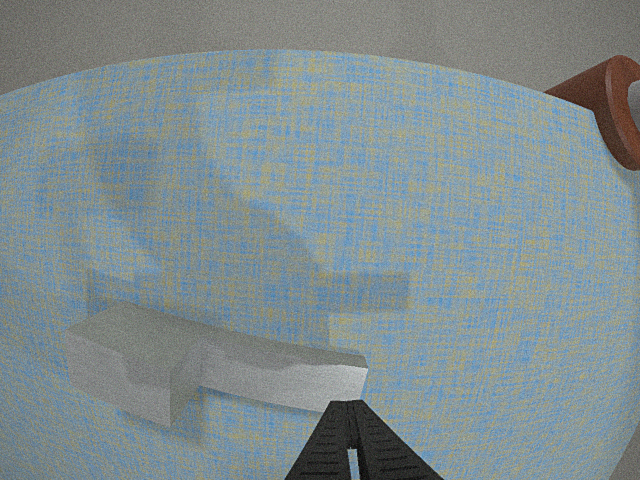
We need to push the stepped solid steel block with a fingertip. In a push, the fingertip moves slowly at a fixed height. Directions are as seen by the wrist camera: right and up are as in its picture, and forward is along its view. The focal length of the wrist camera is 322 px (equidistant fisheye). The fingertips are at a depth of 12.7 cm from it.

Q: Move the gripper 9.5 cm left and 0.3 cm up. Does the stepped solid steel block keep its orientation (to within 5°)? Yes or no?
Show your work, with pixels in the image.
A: The push goes from (346, 405) to (144, 384).
In the image, it goes mostly left.
The center of mass is at (181, 362). Projected to the push's height, it's at (162, 382).
The push's line passes through the center of mass.
Pushing left, through the center of mass, slides it with almost no turn.
Answer: Yes

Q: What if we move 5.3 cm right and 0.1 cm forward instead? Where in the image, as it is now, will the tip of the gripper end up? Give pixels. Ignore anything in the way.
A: (458, 395)

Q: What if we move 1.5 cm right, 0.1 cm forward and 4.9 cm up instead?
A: (383, 297)

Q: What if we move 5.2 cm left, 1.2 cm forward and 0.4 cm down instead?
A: (235, 397)
